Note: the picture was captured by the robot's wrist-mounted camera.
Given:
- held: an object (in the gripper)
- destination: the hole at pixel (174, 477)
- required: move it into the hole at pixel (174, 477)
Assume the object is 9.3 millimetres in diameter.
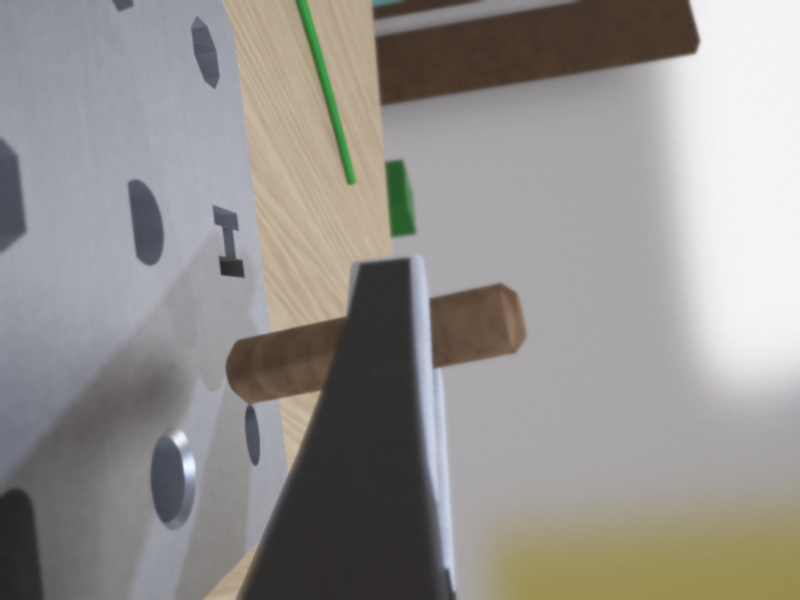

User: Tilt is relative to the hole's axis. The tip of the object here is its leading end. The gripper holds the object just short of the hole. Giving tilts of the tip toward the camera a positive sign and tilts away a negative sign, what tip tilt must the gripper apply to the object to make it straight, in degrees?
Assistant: +8°
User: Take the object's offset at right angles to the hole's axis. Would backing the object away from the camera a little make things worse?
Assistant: Yes
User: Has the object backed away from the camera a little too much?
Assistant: Yes
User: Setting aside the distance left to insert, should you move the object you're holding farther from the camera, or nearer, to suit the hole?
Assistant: Nearer
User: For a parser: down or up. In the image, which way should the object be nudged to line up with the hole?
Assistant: down
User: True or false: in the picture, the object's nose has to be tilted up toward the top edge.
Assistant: True
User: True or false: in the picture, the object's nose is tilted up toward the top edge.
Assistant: False
